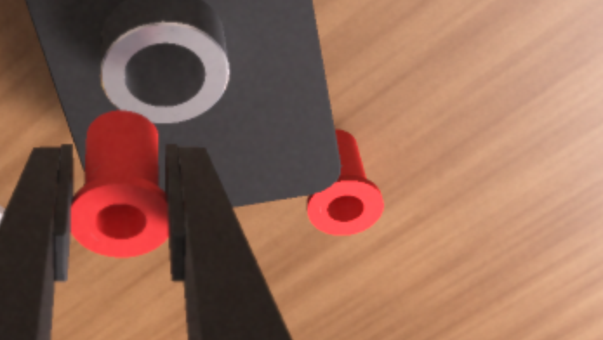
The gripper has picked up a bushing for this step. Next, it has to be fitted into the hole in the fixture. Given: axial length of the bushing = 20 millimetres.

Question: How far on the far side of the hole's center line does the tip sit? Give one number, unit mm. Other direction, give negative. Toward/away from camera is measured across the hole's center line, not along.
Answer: 2.4
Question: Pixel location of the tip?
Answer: (122, 137)
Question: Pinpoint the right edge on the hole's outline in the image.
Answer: (205, 74)
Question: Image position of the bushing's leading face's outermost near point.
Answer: (121, 110)
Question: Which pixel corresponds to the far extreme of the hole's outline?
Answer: (165, 107)
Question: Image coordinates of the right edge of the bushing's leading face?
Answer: (157, 136)
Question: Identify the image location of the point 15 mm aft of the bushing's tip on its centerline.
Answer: (121, 198)
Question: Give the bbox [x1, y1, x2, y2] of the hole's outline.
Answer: [124, 43, 205, 106]
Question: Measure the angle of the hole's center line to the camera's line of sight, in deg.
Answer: 39
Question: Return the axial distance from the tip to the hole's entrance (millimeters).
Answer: 14.4
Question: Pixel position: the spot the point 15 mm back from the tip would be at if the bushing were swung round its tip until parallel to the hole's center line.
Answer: (122, 197)
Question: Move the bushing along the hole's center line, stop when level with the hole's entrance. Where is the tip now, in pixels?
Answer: (122, 86)
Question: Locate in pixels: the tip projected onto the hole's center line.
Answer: (167, 125)
